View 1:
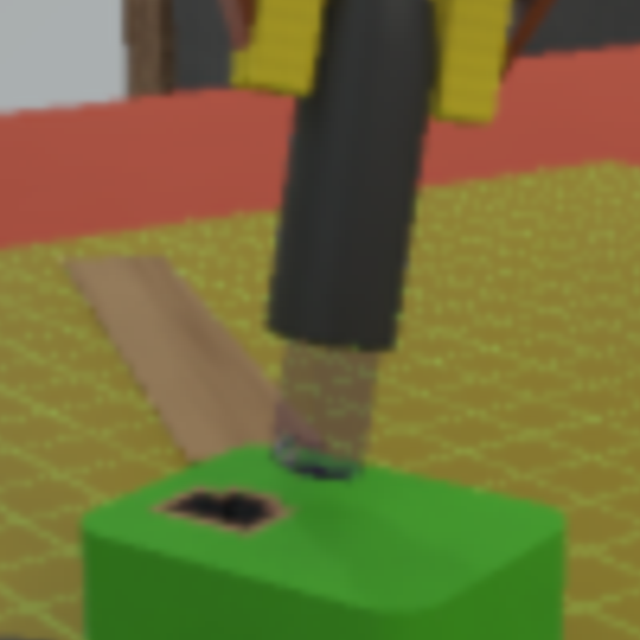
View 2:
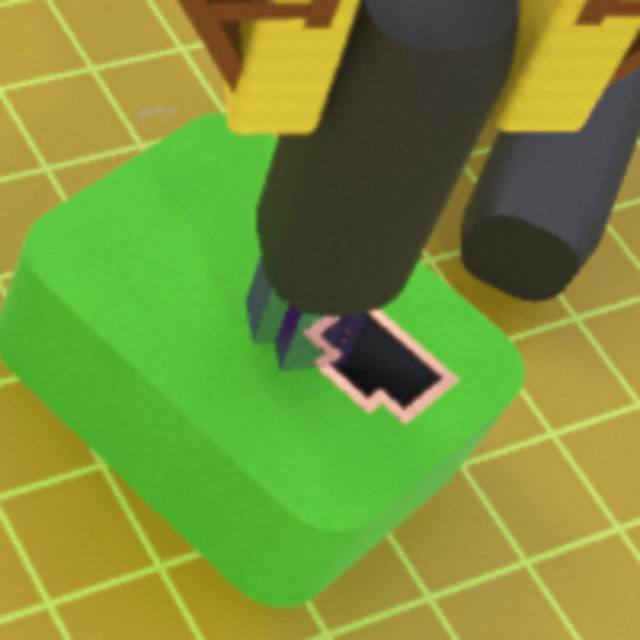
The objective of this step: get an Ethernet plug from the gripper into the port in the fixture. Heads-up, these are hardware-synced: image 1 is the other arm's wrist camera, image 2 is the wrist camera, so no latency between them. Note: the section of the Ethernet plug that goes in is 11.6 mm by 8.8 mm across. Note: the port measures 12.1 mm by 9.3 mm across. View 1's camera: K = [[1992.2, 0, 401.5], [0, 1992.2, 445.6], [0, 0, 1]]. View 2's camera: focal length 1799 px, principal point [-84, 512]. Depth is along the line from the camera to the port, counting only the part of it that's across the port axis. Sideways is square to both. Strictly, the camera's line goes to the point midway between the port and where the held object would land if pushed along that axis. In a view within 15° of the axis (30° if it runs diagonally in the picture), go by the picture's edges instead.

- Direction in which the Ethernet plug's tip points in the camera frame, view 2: [0.01, 0.37, 0.93]
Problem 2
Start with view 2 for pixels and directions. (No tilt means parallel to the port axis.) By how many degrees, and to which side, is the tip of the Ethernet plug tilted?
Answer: 4° to the right
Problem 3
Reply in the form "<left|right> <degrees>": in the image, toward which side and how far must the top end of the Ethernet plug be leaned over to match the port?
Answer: right 4
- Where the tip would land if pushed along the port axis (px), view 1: [310, 505]
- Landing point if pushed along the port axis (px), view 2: [287, 343]
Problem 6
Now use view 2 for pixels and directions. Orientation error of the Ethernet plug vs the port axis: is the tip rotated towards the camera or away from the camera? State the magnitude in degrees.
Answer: Away, 14°
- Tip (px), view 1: [310, 471]
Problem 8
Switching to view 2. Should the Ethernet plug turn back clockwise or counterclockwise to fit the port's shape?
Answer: counterclockwise
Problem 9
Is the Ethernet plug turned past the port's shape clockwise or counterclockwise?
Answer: clockwise
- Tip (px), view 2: [301, 319]
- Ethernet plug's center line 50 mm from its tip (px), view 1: [372, 34]
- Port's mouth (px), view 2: [381, 356]
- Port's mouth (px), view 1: [222, 510]
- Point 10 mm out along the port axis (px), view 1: [221, 427]
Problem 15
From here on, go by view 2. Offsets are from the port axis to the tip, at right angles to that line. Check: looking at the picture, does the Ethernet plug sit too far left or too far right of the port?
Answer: Too far left
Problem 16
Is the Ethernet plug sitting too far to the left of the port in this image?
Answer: Yes
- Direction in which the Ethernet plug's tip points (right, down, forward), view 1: [-0.14, 0.98, 0.12]
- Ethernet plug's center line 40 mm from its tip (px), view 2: [392, 89]
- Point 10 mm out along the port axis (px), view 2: [419, 298]
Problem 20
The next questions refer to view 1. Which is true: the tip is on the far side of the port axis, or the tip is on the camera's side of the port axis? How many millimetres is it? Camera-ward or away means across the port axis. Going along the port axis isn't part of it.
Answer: Far side, 1.4 mm
